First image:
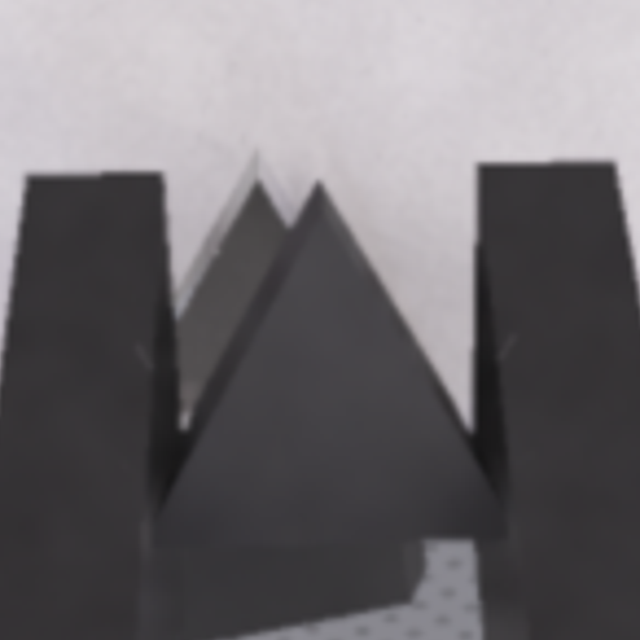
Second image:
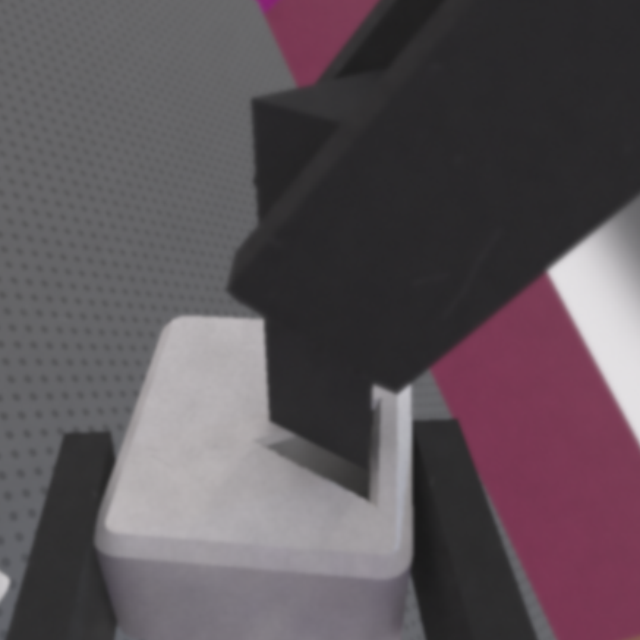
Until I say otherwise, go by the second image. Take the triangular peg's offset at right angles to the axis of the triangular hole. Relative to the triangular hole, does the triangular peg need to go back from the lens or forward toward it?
Forward toward the lens, 4.2 mm.
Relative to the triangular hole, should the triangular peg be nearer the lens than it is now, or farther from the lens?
Nearer
